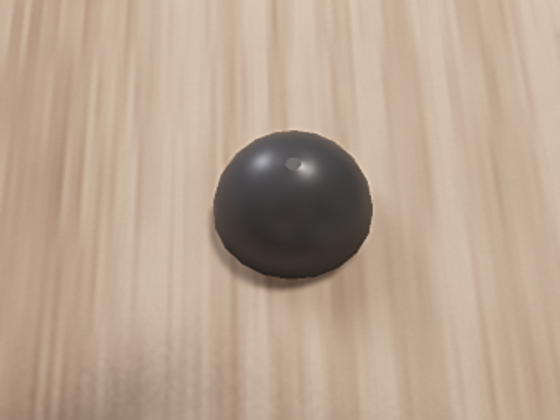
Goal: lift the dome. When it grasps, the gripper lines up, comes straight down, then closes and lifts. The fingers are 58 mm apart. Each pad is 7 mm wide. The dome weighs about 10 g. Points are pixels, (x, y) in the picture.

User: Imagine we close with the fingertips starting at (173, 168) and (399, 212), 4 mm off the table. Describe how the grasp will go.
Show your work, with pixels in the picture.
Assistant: Way in: clear.
The fingers overlap it by 16 mm from their tips.
Width at the pads: 38 mm
Once gripped, the pads press on it about 15° from head-on.
Weight: about 10 g
Center of mass: (292, 193), 3 mm horizontally from the middle of where it's gripped
The pads can hold that.
Answer: It's held firmly, and lifts cleanly.
